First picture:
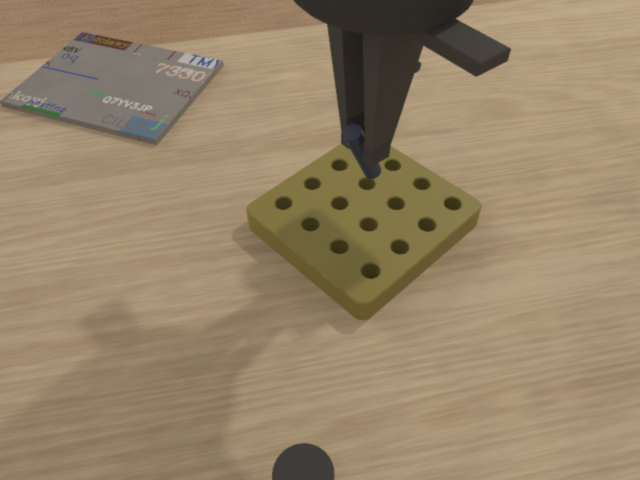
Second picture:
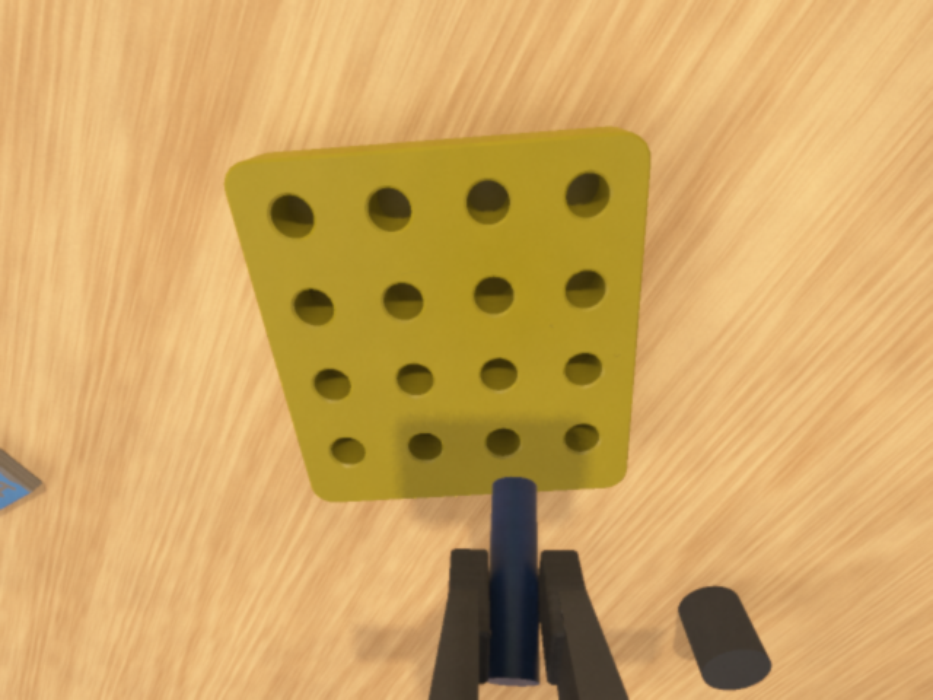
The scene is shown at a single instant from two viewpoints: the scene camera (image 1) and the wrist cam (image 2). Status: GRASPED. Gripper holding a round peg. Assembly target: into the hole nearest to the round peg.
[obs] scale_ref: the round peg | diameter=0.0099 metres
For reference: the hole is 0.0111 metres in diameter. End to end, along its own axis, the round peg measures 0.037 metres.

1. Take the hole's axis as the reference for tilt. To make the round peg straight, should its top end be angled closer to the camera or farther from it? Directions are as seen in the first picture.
It should be angled farther from the camera.
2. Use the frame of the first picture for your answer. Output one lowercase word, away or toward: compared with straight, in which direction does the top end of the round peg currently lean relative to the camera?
toward
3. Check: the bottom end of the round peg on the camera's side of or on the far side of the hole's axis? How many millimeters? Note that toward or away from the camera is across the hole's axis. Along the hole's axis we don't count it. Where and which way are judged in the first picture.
Camera's side, 2.6 mm
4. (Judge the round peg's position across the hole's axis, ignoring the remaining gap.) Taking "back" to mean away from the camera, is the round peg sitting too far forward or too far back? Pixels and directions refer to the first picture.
too far forward
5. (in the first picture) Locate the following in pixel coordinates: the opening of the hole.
(368, 223)
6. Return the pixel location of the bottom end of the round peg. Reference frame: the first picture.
(372, 171)
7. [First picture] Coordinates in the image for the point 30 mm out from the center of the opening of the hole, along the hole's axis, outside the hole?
(371, 188)
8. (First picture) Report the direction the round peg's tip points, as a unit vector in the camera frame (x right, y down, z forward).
[0.36, 0.43, 0.83]
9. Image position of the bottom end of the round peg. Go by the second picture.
(514, 486)
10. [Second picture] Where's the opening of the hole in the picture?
(499, 375)
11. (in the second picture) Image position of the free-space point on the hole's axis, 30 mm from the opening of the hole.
(502, 436)
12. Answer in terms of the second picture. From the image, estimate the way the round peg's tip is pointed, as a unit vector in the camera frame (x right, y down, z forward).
[0.05, -0.78, 0.62]
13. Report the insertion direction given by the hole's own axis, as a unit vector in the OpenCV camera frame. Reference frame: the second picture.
[0.00, -0.47, 0.88]
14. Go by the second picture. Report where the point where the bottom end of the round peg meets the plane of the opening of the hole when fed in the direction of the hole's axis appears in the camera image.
(505, 380)
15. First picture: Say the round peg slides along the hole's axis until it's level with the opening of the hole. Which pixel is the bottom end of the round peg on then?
(369, 227)
